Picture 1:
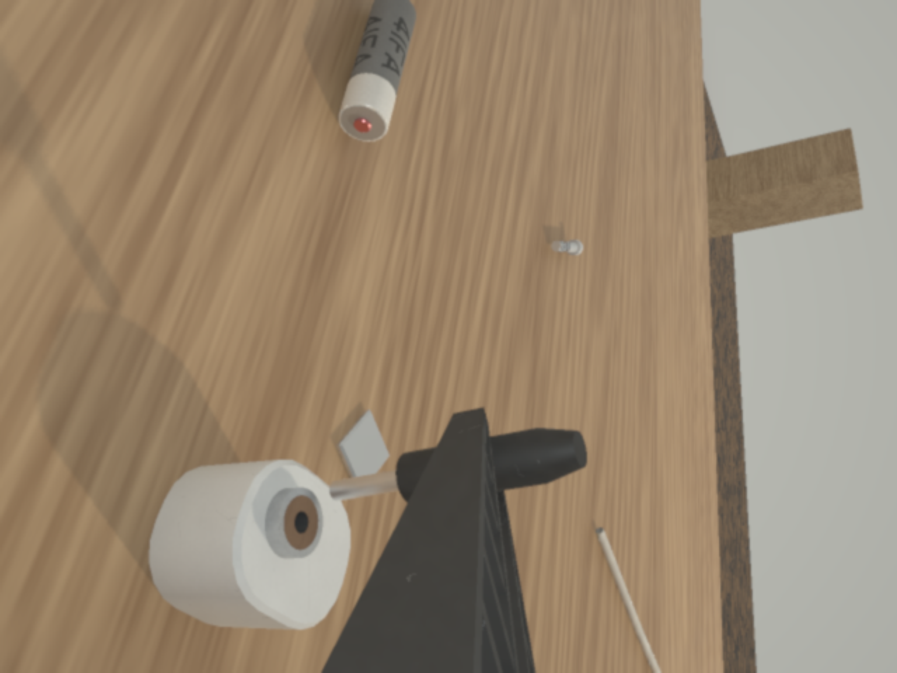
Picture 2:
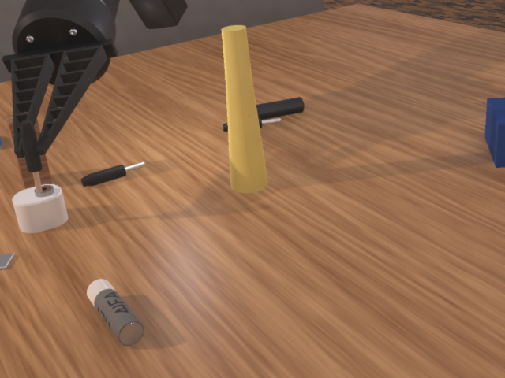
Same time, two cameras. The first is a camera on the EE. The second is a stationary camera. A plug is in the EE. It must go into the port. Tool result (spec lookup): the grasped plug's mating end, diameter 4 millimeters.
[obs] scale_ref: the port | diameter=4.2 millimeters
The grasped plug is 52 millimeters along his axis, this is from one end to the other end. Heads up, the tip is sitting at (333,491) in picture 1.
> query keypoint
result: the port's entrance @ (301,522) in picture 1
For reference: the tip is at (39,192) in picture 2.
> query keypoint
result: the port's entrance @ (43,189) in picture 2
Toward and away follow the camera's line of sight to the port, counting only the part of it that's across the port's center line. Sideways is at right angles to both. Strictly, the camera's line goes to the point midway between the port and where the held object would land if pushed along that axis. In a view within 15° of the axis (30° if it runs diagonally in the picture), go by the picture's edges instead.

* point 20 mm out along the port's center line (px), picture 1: (389,519)
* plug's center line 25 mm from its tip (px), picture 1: (441,472)
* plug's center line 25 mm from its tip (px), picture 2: (33,159)
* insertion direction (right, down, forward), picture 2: [0.09, 0.90, 0.43]
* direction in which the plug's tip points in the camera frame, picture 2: [0.02, 0.87, 0.49]
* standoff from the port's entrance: 2.0 mm
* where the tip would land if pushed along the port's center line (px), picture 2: (40,194)
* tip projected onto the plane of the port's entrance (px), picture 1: (325,491)
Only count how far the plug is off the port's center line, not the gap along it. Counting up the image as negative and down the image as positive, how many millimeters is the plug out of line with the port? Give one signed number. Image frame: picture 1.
-5.6 mm
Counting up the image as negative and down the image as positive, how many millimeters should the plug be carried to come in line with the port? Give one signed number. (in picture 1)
+5.6 mm
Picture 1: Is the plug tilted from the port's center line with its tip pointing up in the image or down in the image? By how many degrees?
5° down
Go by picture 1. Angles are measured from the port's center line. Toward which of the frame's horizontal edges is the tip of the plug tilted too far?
Toward the bottom edge
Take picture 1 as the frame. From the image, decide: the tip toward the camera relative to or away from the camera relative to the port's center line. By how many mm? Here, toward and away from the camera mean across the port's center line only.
7.3 mm away
